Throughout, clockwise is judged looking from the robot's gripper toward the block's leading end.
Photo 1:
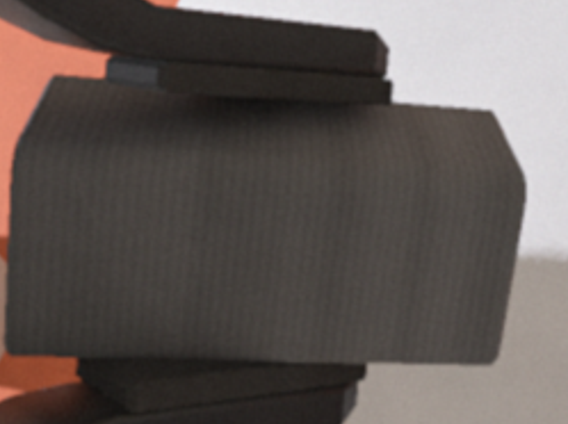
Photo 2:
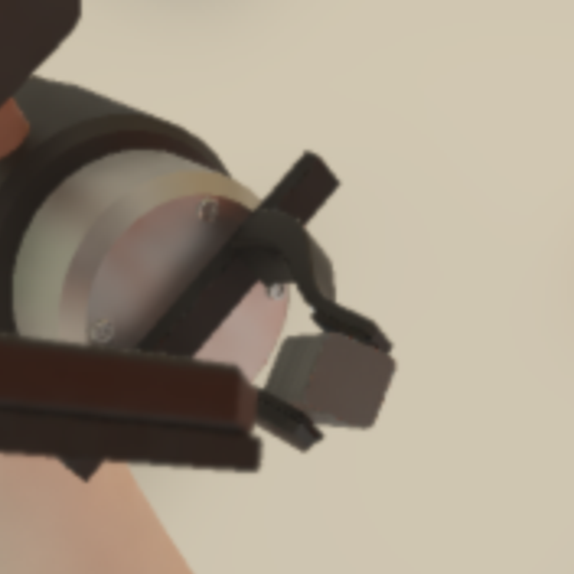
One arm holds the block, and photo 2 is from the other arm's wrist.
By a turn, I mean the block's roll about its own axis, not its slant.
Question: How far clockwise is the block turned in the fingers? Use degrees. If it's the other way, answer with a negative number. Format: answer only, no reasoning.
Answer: 18

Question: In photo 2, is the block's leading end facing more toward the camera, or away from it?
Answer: Toward
